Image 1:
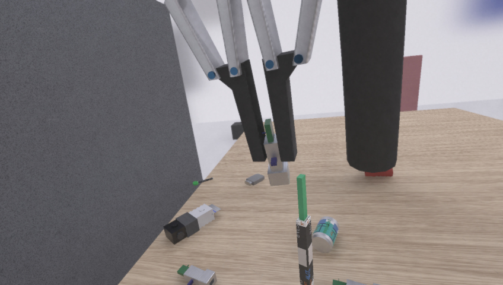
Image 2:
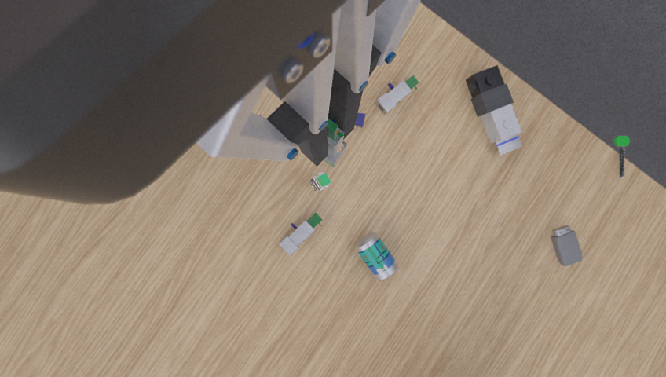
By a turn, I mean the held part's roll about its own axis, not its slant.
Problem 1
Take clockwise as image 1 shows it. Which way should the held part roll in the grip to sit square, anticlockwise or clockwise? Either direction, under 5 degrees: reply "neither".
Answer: Clockwise
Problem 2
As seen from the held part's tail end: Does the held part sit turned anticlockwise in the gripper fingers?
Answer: Yes
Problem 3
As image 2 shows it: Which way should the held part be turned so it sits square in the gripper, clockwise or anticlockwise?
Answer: Clockwise
